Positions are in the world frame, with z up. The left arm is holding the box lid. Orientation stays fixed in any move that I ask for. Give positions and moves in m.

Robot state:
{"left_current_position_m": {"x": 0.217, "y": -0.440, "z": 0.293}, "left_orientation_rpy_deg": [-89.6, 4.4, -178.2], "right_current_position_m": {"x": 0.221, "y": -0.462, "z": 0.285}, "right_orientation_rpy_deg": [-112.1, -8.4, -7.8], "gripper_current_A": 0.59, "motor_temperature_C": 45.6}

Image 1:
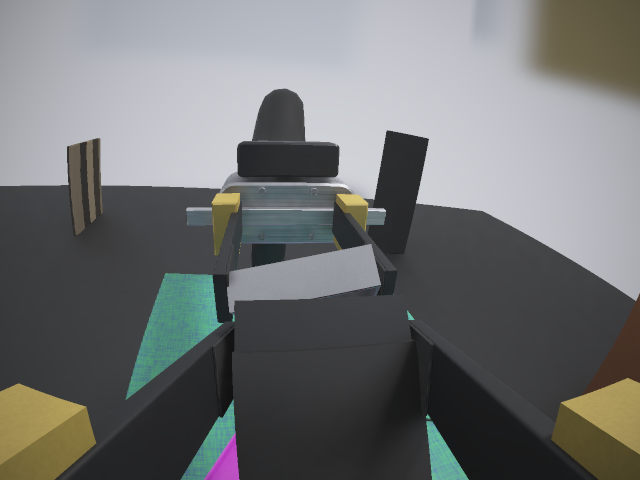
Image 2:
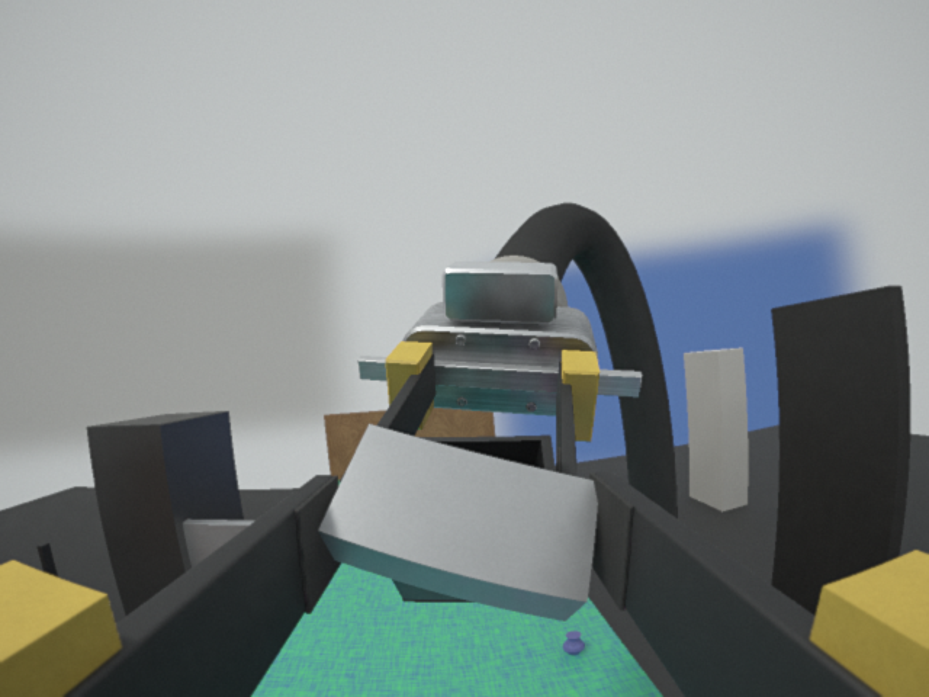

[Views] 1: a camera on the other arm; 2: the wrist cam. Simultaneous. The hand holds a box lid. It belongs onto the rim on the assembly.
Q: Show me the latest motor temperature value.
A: 45.6 C
